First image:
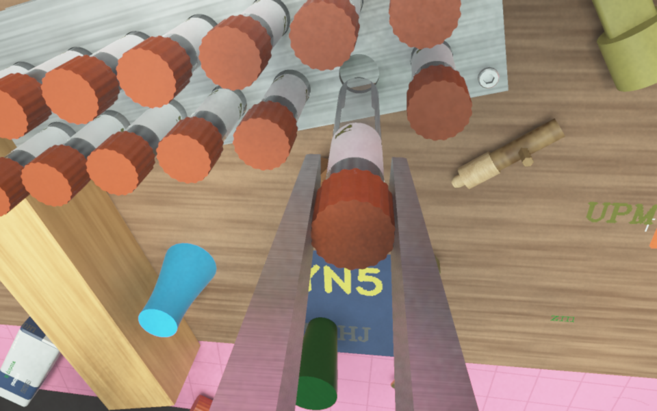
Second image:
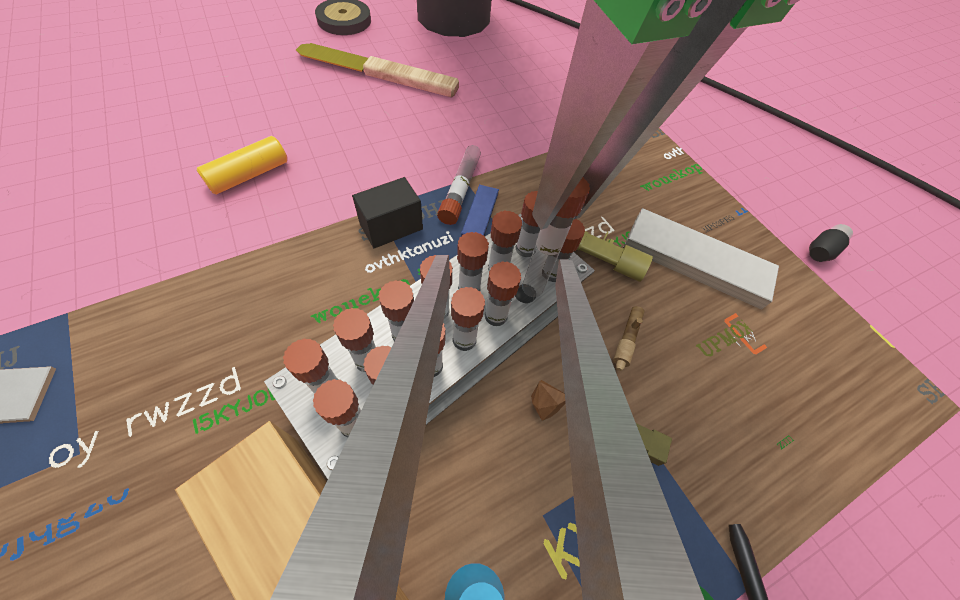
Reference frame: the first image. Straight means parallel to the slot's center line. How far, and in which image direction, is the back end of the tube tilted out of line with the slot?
3° to the right
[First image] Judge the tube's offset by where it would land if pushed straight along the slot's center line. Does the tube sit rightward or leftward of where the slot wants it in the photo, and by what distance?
Rightward, 1 mm
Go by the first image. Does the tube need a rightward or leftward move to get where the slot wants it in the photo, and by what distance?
Leftward, 1 mm
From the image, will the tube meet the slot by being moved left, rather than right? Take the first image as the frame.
Yes
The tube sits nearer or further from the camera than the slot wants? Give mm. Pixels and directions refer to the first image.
Further, 3 mm.
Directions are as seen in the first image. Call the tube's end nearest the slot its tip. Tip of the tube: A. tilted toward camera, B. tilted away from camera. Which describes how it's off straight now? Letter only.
B
